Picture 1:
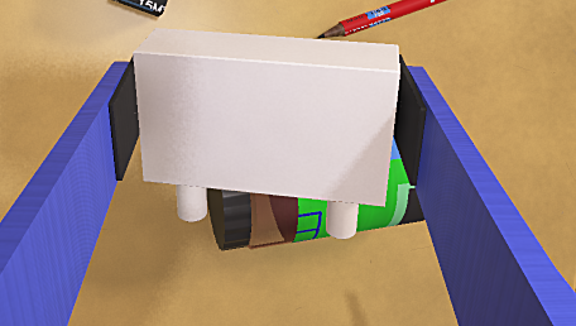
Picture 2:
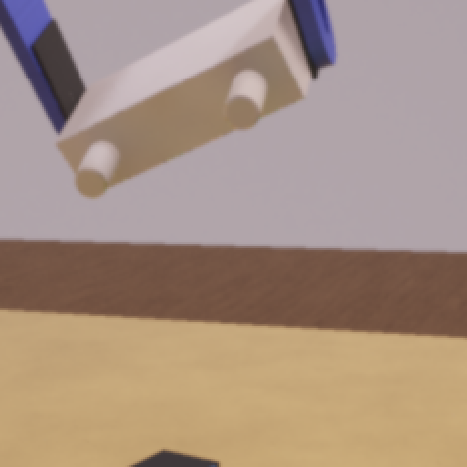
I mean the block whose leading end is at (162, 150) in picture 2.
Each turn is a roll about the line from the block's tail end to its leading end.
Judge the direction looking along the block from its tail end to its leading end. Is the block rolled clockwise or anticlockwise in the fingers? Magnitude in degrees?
clockwise, 9 deg
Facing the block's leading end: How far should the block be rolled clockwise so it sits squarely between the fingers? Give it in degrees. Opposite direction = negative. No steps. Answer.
9
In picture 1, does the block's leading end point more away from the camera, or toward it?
away
